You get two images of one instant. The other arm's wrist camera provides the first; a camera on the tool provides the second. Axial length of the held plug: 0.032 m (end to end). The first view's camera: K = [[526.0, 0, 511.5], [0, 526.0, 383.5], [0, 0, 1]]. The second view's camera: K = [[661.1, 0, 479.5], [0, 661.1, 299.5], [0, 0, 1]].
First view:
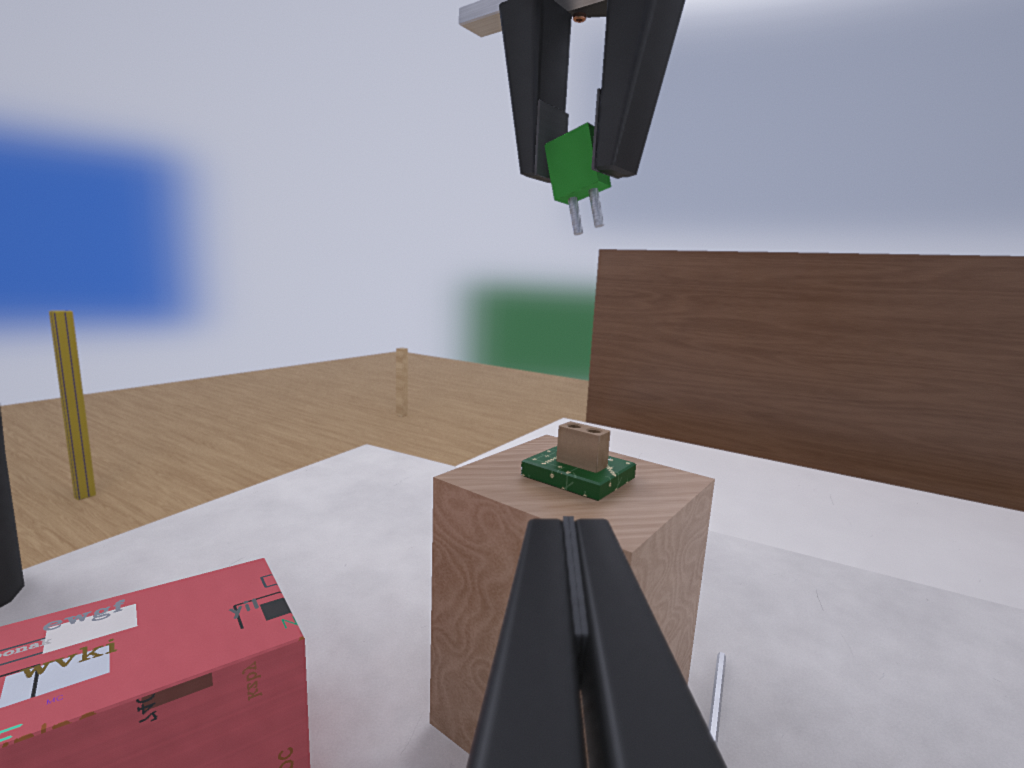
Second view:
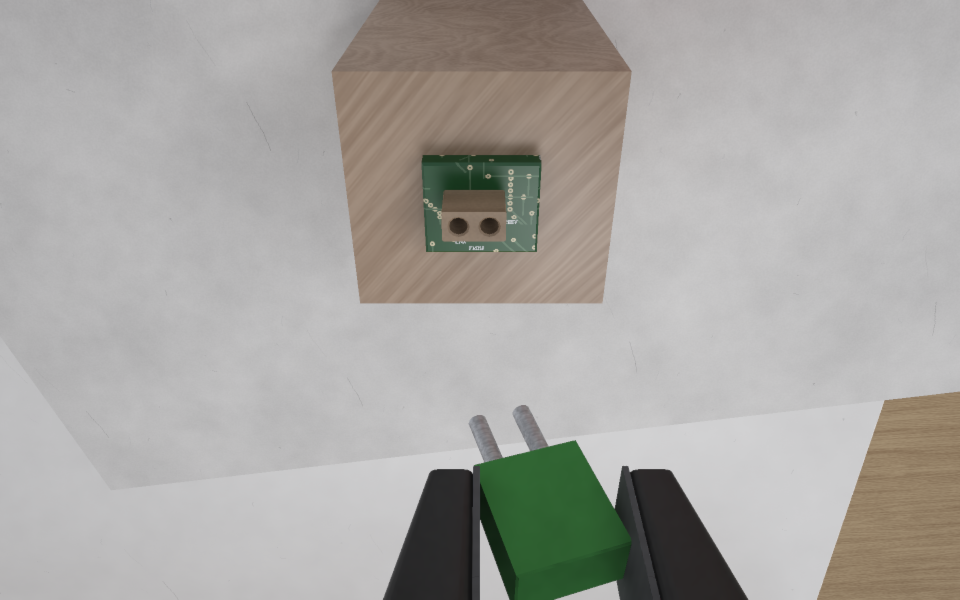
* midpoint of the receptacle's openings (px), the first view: (584, 428)
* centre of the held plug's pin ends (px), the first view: (588, 230)

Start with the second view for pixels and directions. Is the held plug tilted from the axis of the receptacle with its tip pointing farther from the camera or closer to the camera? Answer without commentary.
closer

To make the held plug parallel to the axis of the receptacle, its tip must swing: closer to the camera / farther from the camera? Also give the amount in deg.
3° farther
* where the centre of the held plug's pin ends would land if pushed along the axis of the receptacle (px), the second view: (492, 232)
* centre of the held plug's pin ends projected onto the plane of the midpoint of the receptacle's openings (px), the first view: (574, 424)
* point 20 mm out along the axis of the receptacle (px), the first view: (588, 372)

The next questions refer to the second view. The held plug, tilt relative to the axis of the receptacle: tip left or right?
left

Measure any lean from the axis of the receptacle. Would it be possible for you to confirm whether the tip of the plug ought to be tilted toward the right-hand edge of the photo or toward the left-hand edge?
It ought to be tilted toward the right-hand edge.
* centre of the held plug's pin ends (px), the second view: (499, 416)

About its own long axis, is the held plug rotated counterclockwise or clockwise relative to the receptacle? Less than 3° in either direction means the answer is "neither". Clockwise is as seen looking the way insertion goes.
neither

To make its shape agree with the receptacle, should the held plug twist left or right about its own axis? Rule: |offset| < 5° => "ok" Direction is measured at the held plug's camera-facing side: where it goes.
ok

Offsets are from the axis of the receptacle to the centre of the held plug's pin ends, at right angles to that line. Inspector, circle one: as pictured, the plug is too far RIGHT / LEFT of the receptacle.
Right

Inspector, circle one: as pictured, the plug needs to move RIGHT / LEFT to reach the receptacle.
Left

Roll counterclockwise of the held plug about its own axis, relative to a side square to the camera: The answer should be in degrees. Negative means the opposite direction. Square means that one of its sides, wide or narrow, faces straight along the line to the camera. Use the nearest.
-18
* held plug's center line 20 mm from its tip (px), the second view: (542, 509)
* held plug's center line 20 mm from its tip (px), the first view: (578, 171)
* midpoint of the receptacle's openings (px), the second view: (473, 226)
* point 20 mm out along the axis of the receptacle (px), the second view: (473, 267)
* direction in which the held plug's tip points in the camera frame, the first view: [0.17, 0.99, -0.01]

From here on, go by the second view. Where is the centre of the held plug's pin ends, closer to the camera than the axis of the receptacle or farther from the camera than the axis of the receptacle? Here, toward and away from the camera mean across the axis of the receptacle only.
farther

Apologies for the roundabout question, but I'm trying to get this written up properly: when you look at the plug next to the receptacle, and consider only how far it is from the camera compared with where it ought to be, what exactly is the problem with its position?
It's too far from the camera

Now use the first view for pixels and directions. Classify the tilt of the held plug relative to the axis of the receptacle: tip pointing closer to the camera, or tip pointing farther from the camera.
closer
